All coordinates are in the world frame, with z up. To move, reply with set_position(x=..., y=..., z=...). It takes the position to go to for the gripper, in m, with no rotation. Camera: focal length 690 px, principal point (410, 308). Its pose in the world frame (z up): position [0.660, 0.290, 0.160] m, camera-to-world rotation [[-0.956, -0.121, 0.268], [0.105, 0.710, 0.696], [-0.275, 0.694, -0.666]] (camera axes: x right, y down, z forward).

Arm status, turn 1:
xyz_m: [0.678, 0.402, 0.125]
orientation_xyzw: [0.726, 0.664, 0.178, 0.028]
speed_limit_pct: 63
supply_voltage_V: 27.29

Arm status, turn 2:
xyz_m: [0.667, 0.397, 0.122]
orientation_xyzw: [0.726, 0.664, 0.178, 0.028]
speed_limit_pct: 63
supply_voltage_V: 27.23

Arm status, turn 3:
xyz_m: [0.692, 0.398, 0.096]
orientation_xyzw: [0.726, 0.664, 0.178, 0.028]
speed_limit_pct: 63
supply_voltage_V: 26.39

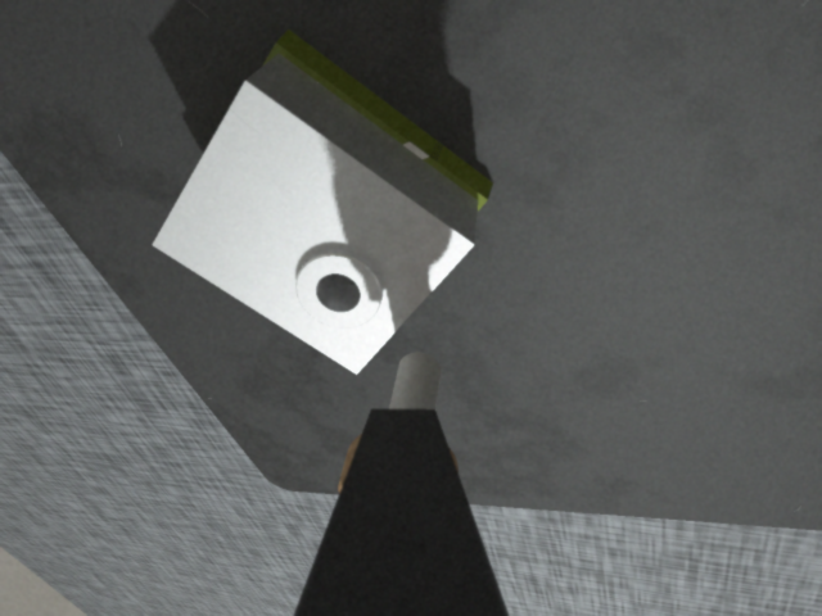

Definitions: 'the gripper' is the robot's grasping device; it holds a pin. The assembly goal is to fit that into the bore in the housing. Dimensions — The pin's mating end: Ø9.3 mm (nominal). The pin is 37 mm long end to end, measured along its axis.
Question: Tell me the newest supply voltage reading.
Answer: 26.39 V
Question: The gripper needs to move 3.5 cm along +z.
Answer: set_position(x=0.692, y=0.398, z=0.131)
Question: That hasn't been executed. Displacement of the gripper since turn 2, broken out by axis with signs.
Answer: [0.025, 0.001, -0.026]
